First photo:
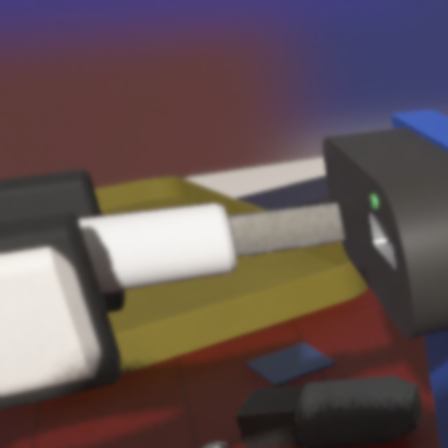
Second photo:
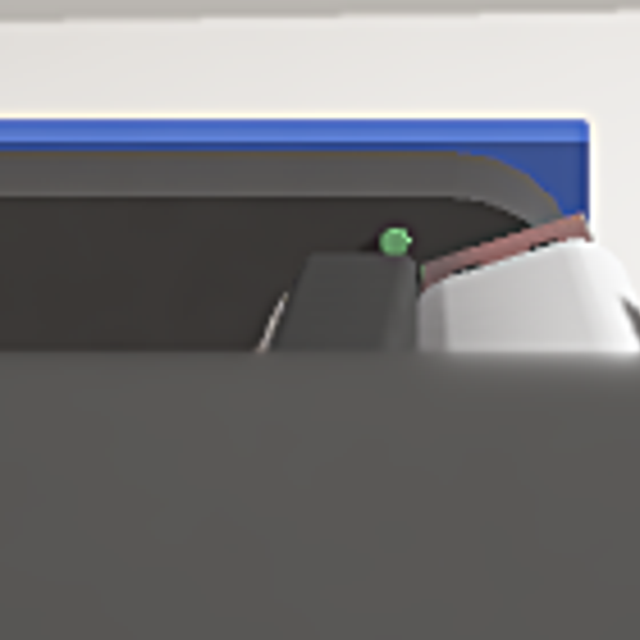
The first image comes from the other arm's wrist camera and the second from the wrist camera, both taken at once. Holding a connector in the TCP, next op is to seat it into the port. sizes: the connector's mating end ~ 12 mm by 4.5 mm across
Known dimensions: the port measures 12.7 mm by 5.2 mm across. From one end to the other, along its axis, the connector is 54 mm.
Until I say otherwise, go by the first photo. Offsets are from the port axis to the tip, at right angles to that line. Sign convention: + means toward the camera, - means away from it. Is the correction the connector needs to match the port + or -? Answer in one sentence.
The correction is -.
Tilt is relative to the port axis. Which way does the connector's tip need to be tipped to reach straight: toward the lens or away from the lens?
Toward the lens, by 5°.
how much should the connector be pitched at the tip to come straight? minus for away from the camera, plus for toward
+5°
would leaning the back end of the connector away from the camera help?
yes
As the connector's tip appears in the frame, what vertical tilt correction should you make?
Tip tilted up
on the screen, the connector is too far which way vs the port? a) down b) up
b
